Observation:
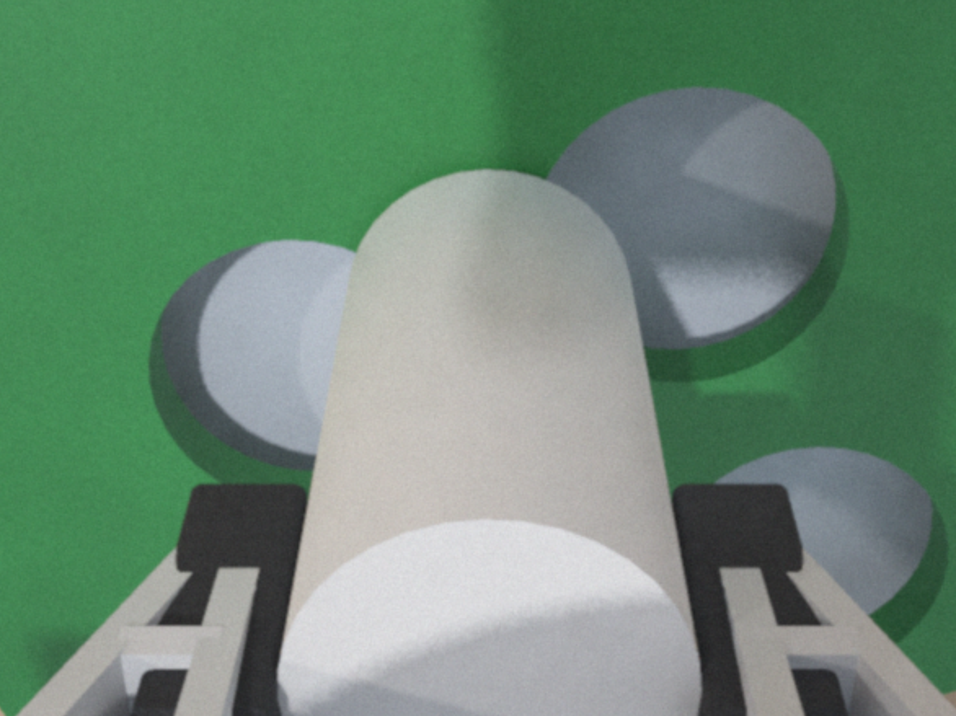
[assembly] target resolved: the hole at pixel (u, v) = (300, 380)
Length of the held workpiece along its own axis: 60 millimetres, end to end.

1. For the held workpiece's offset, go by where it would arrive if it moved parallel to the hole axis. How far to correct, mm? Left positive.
18.1 mm
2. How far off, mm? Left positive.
-18.1 mm
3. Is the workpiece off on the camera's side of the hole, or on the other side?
the camera's side
